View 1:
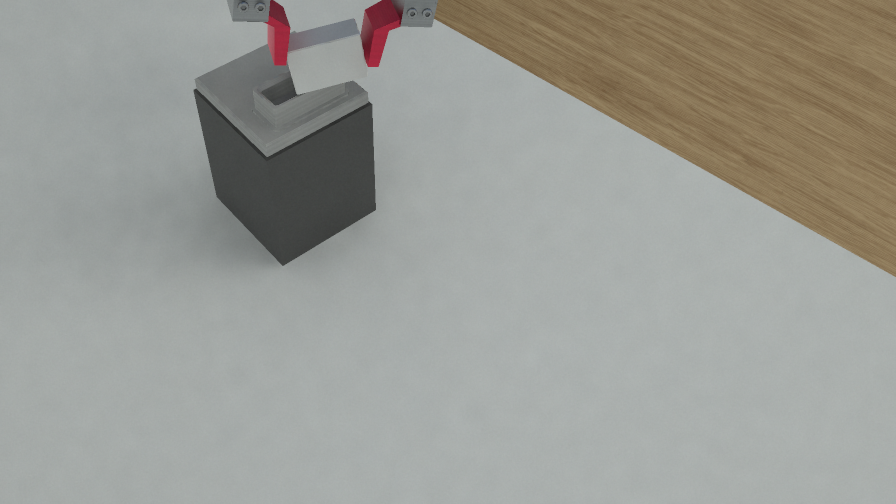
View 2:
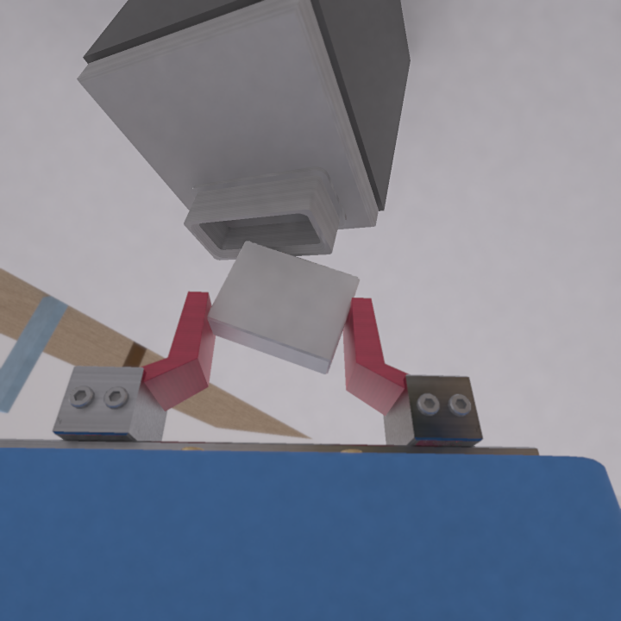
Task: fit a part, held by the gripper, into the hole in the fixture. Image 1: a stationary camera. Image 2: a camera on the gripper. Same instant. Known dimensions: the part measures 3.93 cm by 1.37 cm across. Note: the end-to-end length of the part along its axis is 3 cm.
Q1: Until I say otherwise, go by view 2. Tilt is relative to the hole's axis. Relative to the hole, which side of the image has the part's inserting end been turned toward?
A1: Right

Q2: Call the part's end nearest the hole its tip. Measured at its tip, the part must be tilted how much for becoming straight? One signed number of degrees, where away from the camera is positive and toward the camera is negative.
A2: +3°

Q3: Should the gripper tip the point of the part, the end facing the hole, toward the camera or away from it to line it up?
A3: Away from it

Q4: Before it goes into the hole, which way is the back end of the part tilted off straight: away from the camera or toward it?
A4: The back end is tilted 3° away from the camera.

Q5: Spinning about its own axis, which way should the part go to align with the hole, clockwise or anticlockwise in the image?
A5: It should go anticlockwise.

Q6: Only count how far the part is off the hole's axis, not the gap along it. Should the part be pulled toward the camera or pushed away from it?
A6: pulled

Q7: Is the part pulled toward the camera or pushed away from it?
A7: pushed

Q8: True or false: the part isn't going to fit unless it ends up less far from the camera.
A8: True

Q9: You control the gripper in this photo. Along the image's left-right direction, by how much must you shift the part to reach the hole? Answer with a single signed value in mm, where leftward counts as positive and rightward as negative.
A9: +17 mm

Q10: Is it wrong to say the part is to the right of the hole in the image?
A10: No
